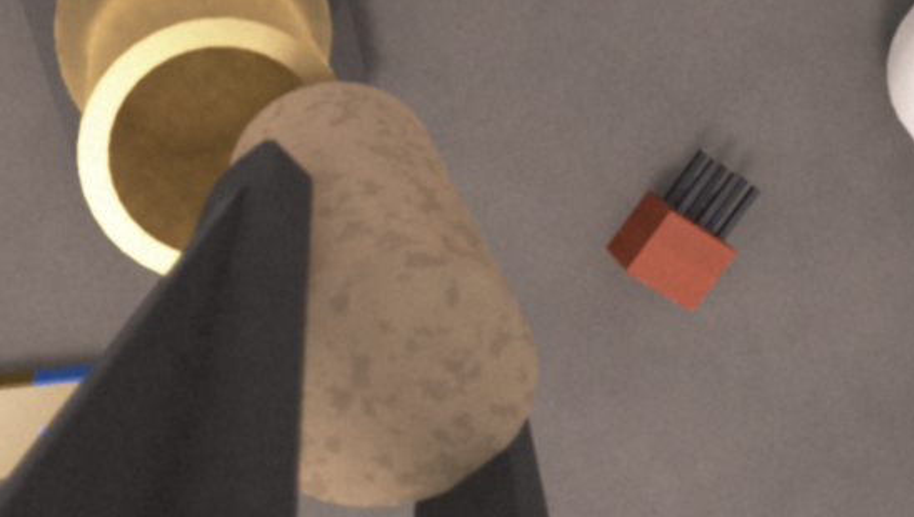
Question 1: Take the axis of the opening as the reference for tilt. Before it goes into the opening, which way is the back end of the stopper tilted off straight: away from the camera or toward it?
The back end is tilted 7° away from the camera.

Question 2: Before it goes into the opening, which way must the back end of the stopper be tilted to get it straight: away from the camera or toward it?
The back end must be tilted 7° toward the camera.

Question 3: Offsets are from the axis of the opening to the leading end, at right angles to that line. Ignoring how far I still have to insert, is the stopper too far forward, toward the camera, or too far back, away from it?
It's too far back.

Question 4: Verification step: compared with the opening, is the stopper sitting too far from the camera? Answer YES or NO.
YES

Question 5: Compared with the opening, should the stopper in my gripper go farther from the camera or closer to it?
It should go closer to the camera.

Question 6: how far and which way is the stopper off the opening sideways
11 mm right

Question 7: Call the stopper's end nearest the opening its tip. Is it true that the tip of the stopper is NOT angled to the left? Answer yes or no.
yes

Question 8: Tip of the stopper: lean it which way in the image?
Left

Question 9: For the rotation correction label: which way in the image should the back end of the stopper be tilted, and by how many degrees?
Right, 4°
